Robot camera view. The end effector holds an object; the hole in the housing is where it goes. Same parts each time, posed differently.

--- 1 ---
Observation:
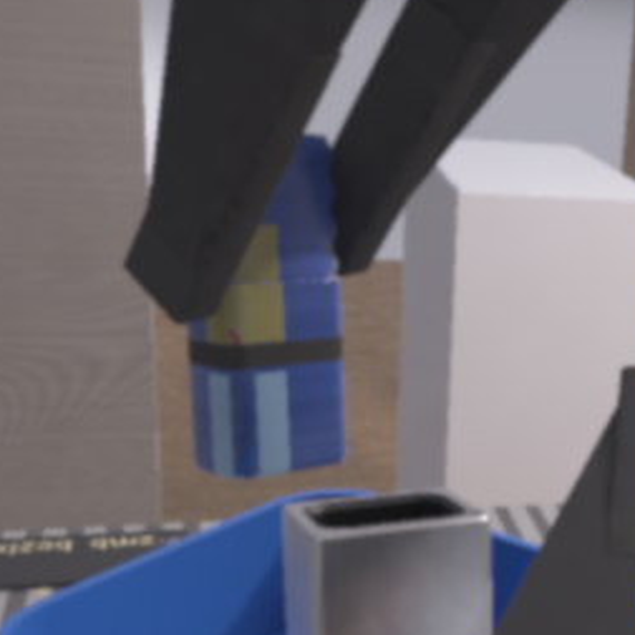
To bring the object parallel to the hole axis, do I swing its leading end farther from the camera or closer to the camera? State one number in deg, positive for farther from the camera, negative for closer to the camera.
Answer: 0
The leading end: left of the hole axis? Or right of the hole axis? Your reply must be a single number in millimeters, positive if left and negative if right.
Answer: 14.0
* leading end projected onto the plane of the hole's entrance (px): [274, 515]

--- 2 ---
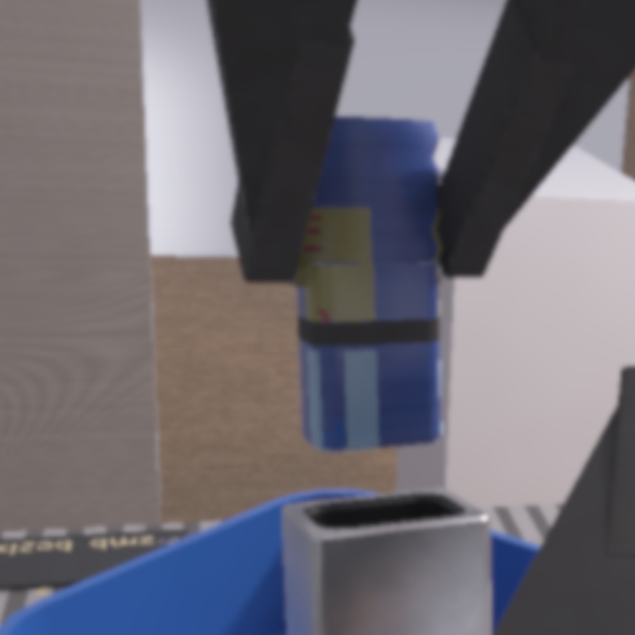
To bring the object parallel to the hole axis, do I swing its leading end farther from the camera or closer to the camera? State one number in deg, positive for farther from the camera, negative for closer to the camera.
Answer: 0
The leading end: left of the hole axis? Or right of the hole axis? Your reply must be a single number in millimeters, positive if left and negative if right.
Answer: 1.3
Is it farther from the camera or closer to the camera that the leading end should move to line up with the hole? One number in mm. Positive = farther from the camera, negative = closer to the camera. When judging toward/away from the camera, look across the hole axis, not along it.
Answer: -2.6
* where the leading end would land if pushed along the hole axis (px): [374, 505]

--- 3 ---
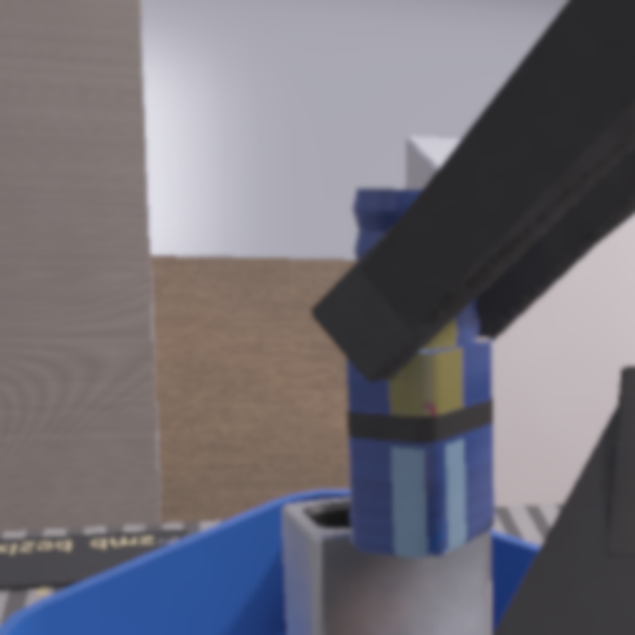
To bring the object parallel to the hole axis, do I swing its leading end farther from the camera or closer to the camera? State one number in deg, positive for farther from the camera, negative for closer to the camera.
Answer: 0
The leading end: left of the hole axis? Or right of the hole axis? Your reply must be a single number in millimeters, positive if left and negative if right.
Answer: -5.0
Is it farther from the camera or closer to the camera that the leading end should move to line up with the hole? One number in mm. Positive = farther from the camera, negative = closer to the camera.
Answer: 15.6
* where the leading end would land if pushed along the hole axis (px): [426, 539]

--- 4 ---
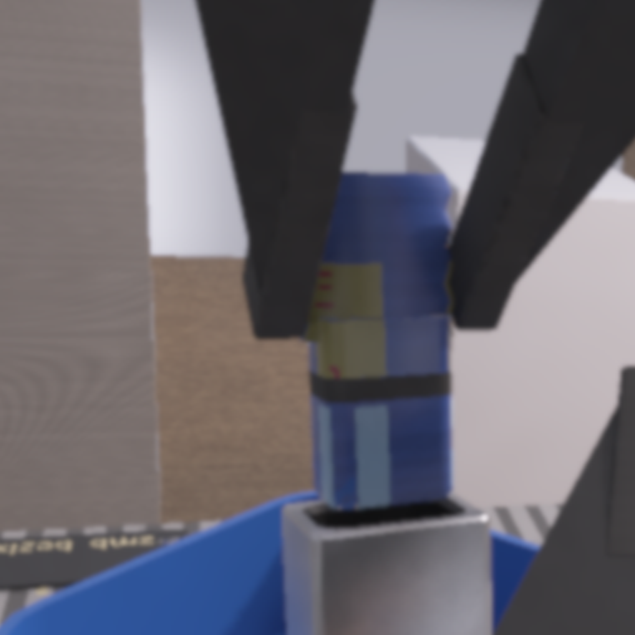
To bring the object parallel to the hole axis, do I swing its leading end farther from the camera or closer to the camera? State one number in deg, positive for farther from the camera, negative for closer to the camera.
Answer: 0
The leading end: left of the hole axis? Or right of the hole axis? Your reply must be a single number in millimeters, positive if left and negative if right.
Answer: 0.0
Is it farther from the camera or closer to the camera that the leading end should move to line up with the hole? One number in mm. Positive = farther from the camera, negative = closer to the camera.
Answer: 0.0
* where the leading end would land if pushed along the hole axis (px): [384, 510]

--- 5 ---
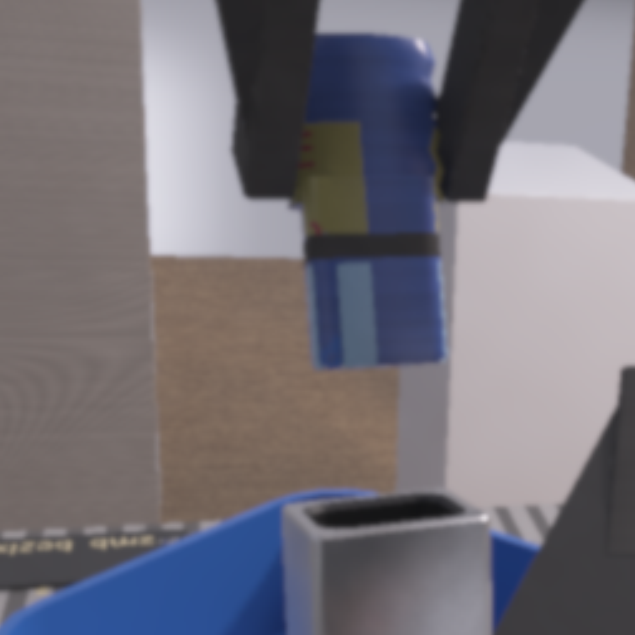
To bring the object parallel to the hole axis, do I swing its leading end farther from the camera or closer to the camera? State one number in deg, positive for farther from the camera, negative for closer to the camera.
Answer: 9
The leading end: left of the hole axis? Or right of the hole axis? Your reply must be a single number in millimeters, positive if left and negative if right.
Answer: 0.1
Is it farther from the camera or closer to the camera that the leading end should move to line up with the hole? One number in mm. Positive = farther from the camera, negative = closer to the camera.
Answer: -0.1
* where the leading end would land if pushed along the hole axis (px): [383, 509]
